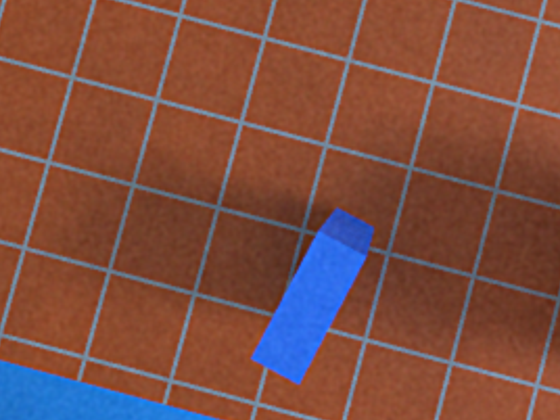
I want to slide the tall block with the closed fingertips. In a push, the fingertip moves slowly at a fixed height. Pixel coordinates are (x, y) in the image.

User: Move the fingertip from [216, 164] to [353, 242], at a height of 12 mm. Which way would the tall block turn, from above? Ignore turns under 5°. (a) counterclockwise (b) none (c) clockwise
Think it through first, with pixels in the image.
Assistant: In the image, it goes mostly right.
The center of mass is at [320, 285]. Projected to the push's height, it's at [327, 271].
The push's line passes above the center of mass.
Pushing right, above the center of mass, turns it clockwise.
Answer: c
